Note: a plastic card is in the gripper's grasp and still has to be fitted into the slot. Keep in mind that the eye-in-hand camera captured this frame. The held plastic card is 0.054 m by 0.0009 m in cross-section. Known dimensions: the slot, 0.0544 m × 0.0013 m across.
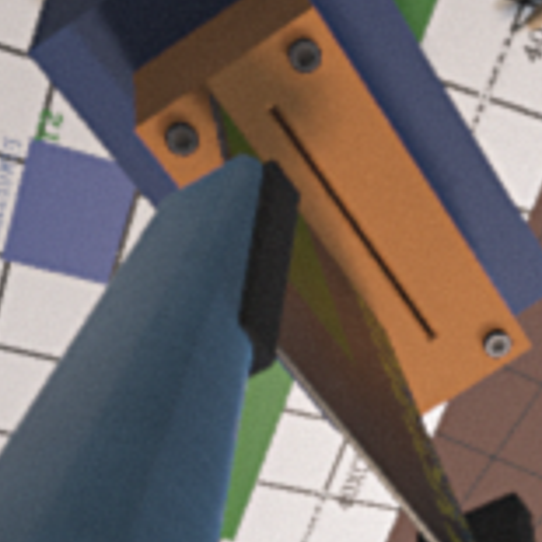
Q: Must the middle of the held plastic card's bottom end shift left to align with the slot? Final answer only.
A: no
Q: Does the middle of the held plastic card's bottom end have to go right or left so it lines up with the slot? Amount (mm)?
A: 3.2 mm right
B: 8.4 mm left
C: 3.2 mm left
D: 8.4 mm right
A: D
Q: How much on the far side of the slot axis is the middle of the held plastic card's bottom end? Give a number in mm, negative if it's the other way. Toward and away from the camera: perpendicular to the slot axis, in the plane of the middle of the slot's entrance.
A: -6.7
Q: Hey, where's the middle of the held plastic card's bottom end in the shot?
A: (302, 219)
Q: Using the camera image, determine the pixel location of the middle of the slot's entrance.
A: (357, 230)
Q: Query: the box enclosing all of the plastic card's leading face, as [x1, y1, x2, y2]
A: [213, 99, 380, 324]
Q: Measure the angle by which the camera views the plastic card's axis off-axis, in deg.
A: 23
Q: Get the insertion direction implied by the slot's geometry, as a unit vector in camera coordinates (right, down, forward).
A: [-0.23, -0.48, 0.85]
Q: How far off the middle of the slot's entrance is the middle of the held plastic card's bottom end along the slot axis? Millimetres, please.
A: 2.3 mm
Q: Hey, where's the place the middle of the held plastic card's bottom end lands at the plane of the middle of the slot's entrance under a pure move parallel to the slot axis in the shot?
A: (301, 214)
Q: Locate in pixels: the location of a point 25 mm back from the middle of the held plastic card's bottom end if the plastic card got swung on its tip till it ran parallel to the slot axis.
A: (322, 278)
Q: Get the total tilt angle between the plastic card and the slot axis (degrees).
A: 0
